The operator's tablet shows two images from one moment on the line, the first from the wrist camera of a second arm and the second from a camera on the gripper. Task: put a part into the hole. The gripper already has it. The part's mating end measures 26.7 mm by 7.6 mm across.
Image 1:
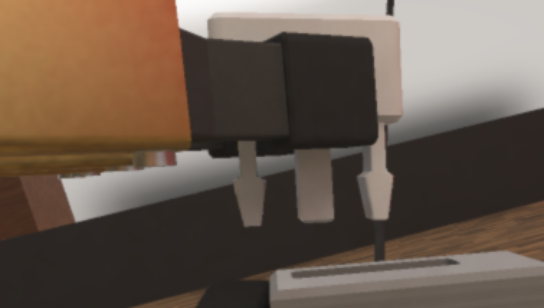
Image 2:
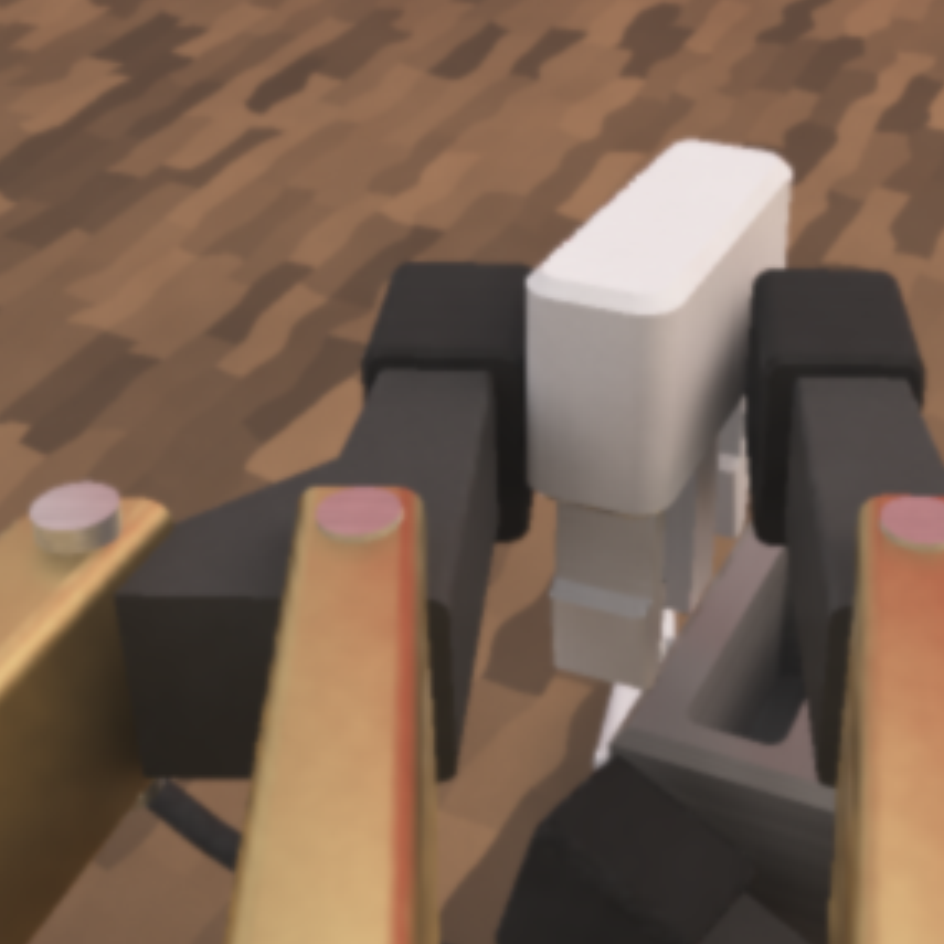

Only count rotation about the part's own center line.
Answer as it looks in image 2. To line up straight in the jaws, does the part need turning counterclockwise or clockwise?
Counterclockwise

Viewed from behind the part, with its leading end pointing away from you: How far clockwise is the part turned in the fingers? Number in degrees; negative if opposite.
20.1

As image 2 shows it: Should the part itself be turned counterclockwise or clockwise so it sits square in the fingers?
Counterclockwise
